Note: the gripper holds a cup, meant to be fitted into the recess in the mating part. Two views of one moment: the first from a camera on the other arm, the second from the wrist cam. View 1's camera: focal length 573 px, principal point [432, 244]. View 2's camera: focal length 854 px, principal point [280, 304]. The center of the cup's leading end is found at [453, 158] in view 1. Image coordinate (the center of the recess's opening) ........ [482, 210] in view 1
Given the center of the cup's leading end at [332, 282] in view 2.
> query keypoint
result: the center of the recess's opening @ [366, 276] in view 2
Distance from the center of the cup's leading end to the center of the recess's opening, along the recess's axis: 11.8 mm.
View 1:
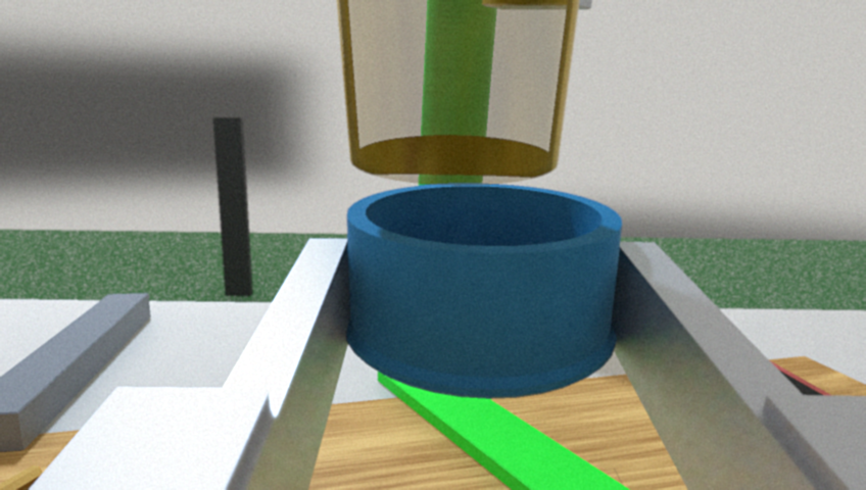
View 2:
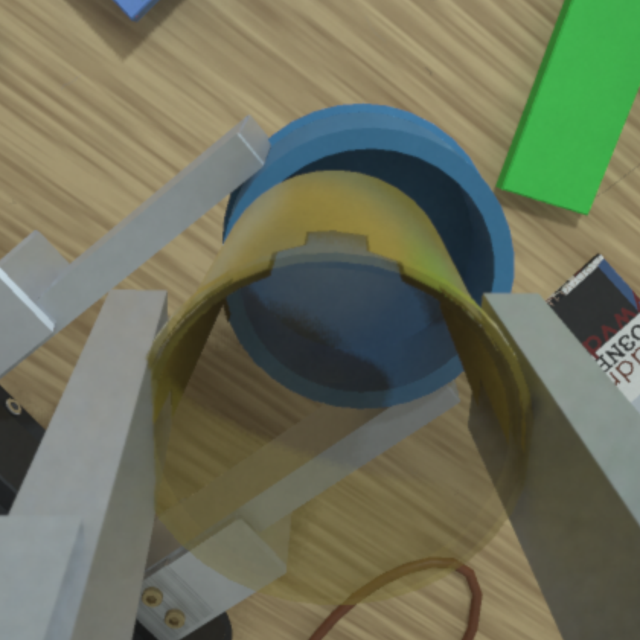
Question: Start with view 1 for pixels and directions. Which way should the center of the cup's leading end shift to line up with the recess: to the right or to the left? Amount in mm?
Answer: Right, 6.2 mm

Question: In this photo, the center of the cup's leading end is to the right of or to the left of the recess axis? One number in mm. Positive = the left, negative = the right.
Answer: 6.2

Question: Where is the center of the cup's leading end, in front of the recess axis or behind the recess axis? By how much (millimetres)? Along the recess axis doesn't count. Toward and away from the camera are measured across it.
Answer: In front, 4.2 mm

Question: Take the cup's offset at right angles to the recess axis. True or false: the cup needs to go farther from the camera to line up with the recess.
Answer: True

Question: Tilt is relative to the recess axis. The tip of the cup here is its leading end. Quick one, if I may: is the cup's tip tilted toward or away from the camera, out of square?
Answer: Away

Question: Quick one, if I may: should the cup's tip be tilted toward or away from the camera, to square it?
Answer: Toward
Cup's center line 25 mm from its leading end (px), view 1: [456, 24]
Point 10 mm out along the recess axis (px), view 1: [483, 163]
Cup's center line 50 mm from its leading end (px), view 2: [329, 419]
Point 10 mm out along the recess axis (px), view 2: [370, 292]
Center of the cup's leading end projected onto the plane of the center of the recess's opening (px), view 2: [330, 263]
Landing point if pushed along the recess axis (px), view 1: [452, 214]

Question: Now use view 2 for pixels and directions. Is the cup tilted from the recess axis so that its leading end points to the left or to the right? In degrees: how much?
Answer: Right, 3 deg

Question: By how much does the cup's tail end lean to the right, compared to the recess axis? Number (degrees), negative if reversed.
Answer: -3
